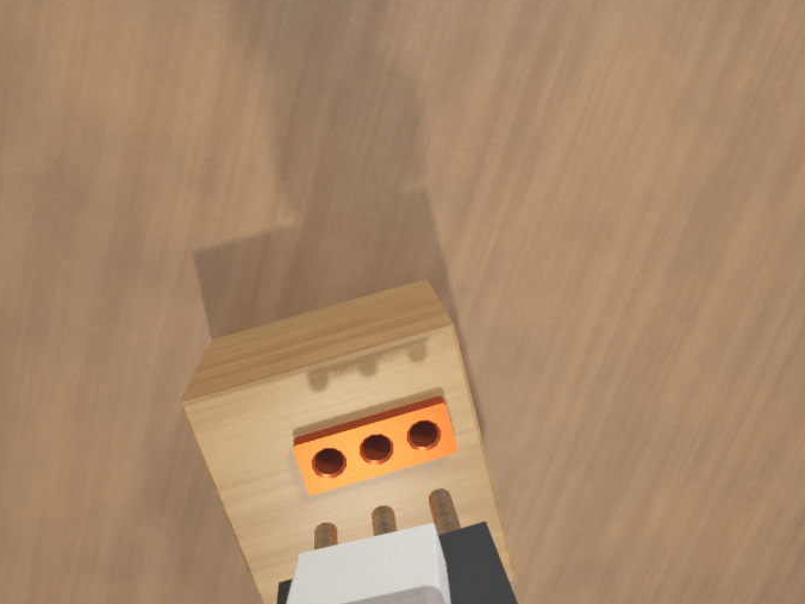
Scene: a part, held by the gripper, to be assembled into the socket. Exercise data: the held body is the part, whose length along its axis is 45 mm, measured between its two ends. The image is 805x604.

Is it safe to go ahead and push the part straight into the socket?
Yes. It's lined up and straight, so guide it straight in.
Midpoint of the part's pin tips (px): (383, 515)
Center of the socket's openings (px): (376, 449)
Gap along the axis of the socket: 26 mm
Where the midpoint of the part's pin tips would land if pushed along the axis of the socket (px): (373, 448)
